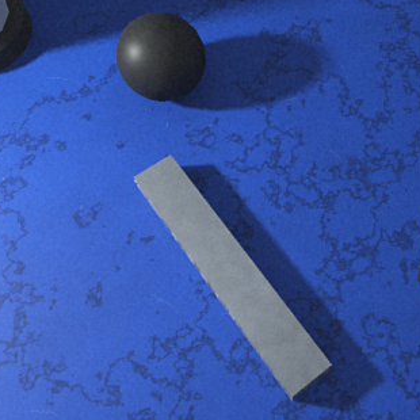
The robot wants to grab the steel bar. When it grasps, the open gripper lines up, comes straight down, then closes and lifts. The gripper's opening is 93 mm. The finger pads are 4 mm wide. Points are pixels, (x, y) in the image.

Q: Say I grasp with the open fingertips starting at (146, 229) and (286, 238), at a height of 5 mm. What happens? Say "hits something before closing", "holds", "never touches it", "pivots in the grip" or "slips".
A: pivots in the grip
